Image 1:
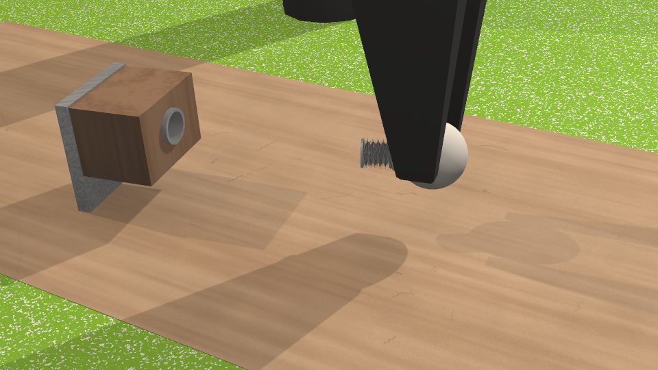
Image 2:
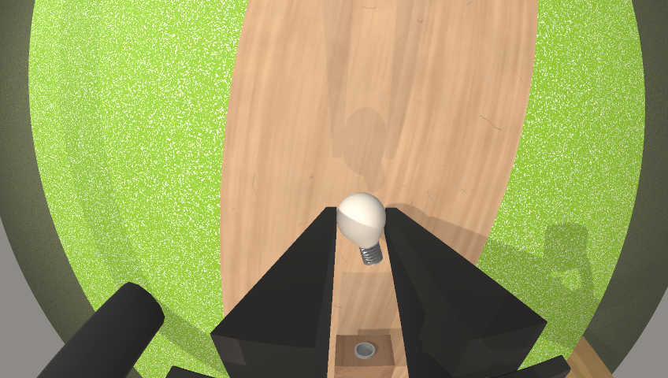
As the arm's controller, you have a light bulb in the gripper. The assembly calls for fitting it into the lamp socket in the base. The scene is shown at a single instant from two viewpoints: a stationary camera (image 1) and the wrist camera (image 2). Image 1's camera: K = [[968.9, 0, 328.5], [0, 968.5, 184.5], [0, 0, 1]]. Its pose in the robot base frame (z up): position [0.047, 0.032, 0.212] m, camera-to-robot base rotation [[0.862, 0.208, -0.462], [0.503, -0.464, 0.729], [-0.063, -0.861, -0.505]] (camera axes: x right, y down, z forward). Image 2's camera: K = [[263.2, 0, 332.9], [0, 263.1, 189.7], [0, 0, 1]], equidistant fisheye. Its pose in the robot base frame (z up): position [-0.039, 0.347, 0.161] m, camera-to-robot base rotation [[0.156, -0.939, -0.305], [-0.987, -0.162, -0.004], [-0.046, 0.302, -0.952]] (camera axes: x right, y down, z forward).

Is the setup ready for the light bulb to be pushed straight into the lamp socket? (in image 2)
No. Tilt the light bulb's tail end 17 deg right, pivoting on its leading end. Shift the light bulb 0.06 cm right and 0.16 cm toward the camera. Then push it straight in.
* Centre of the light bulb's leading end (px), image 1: (361, 153)
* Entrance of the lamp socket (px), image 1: (175, 126)
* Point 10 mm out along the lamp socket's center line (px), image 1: (197, 129)
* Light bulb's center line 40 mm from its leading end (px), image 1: (465, 155)
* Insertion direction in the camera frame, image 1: [-0.93, -0.13, 0.34]
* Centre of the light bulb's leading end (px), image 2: (373, 260)
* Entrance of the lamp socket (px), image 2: (364, 349)
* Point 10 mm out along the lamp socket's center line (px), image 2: (365, 341)
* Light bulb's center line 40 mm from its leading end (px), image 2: (354, 196)
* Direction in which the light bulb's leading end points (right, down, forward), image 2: [0.29, 0.93, 0.23]
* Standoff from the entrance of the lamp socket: 8.11 cm
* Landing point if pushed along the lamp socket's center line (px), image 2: (364, 348)
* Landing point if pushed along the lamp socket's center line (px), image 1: (176, 129)
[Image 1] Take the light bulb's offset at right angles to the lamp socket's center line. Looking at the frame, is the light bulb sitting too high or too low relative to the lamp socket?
Too low
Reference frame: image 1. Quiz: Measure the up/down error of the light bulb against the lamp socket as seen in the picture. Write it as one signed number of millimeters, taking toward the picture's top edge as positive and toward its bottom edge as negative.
-1.2 mm
